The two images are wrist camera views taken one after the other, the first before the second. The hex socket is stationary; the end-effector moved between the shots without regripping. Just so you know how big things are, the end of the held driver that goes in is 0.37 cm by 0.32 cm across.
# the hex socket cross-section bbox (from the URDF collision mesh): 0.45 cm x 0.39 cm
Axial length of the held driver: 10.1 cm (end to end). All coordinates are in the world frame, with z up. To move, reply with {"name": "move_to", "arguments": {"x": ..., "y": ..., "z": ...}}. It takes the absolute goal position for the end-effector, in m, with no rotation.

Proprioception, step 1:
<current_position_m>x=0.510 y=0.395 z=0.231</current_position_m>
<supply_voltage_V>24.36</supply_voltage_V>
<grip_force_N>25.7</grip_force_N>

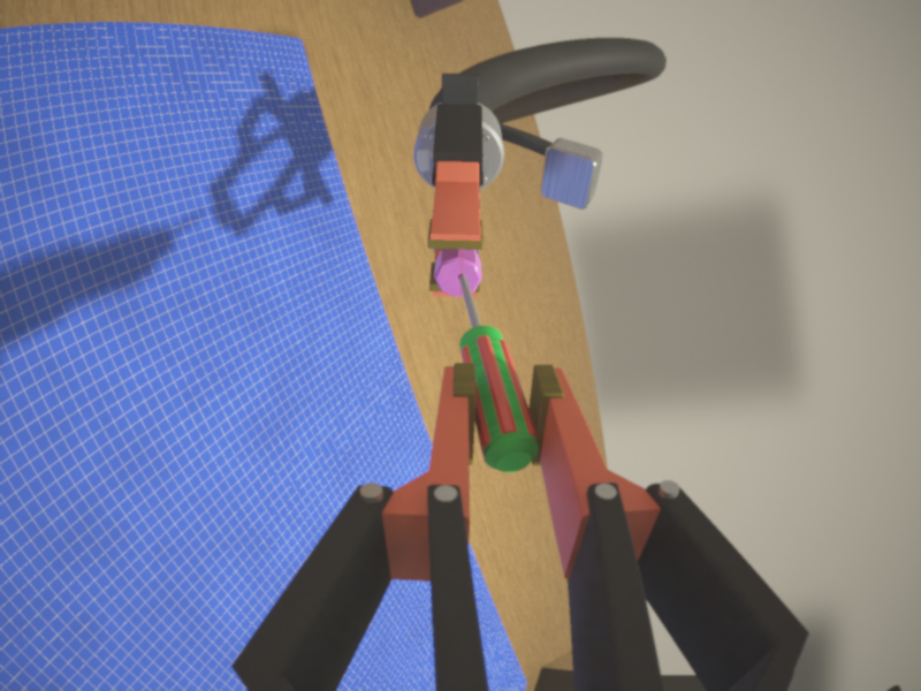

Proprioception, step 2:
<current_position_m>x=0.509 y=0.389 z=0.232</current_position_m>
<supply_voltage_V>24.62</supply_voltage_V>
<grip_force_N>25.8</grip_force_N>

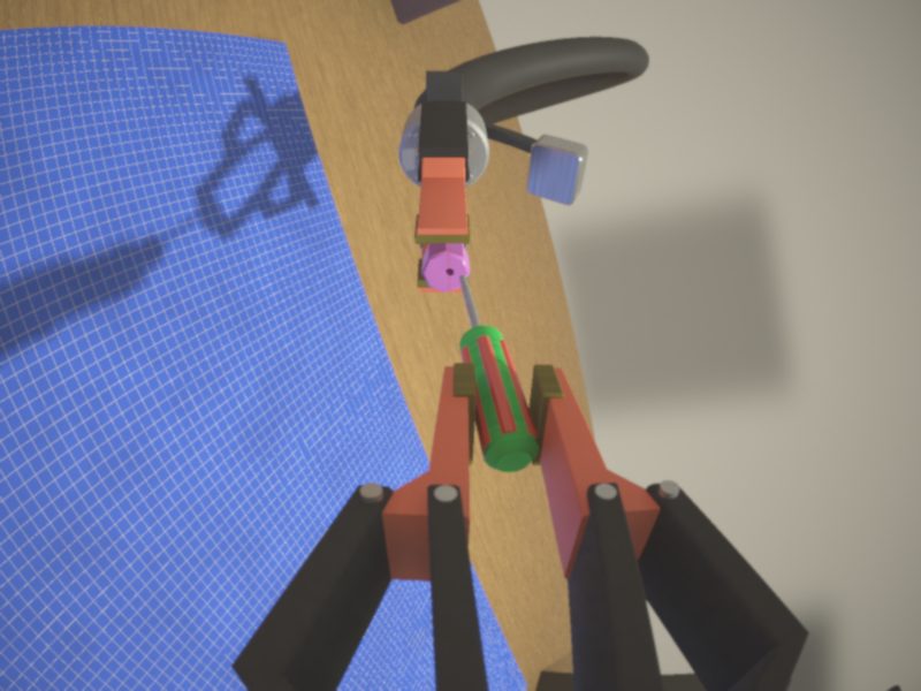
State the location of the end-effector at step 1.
x=0.510 y=0.395 z=0.231
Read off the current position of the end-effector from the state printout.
x=0.509 y=0.389 z=0.232
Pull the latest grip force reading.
25.8 N
